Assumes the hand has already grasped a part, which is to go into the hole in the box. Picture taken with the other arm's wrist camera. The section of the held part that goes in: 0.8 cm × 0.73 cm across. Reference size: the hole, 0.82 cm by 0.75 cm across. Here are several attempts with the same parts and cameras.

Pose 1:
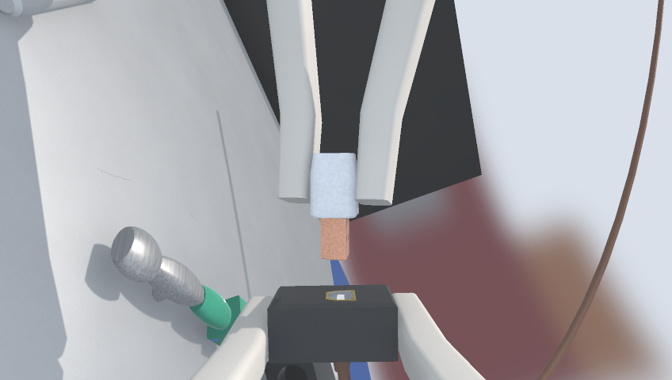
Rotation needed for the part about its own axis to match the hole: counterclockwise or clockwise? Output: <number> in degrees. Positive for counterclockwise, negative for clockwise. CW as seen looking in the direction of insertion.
7
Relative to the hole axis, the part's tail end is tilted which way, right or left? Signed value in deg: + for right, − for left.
1

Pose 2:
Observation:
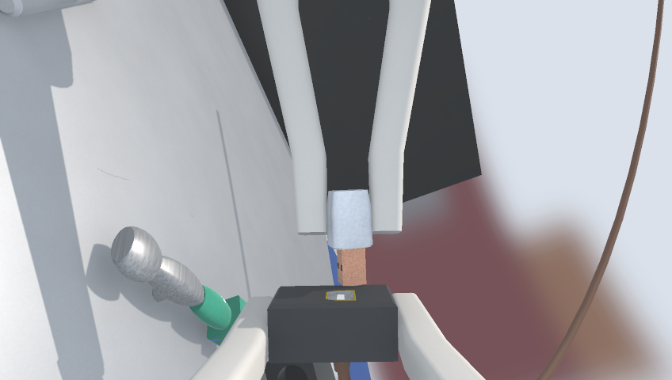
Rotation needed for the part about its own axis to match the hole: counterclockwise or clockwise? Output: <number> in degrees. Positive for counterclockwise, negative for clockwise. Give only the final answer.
-17
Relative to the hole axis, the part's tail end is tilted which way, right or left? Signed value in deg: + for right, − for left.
-1
